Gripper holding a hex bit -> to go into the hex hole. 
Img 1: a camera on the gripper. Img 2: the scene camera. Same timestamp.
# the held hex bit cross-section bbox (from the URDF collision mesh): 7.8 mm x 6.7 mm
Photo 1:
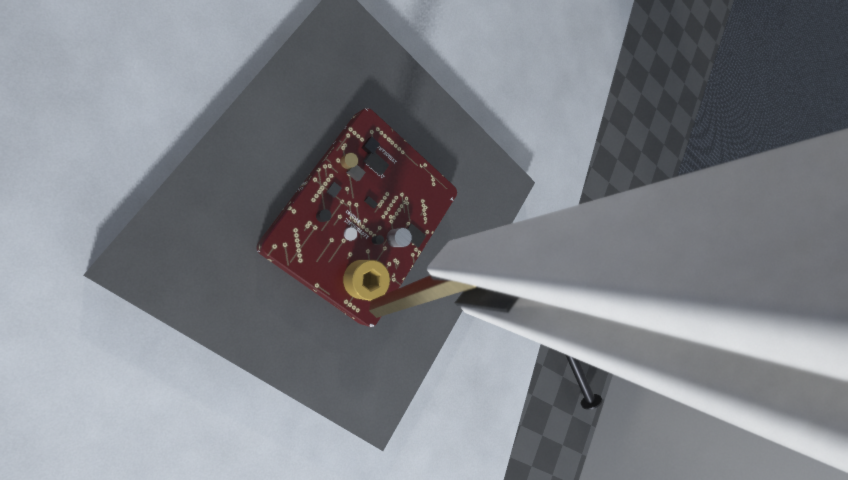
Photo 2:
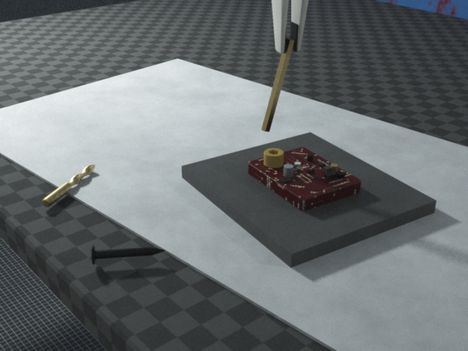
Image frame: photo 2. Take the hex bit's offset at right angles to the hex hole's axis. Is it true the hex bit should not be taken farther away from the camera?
Yes

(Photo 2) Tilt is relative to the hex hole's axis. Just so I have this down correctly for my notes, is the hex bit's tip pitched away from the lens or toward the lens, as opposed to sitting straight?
Toward

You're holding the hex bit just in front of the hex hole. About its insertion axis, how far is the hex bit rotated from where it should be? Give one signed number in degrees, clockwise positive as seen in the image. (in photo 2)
+9°

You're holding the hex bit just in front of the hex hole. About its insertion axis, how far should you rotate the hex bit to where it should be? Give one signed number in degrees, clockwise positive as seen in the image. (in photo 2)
-9°

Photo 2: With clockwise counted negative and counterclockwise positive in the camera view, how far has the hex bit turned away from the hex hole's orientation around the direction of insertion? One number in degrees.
-9°

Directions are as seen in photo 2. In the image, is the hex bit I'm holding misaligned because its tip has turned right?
No

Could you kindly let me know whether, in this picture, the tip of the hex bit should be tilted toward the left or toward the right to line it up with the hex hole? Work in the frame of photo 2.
The tip should be tilted toward the right.

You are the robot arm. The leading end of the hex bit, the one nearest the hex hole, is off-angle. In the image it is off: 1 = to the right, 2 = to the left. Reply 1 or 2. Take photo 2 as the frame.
2

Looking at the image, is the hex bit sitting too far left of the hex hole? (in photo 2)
Yes

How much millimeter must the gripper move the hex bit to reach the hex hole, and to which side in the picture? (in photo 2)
7 mm to the right

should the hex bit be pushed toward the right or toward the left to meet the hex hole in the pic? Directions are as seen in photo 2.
toward the right
